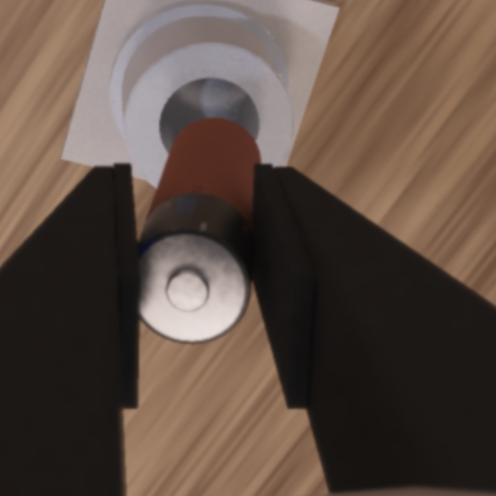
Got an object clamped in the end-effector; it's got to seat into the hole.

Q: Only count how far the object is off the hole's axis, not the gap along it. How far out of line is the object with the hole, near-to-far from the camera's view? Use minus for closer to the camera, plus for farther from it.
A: +2 mm
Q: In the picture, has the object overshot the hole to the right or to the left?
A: It has overshot to the left.
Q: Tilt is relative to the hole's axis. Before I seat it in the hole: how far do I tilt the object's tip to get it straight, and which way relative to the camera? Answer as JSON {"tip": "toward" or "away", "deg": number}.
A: {"tip": "toward", "deg": 6}
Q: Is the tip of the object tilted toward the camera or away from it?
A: away
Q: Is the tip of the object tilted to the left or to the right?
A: The tip is tilted to the right.
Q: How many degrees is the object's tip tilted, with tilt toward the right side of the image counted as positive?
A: 8°
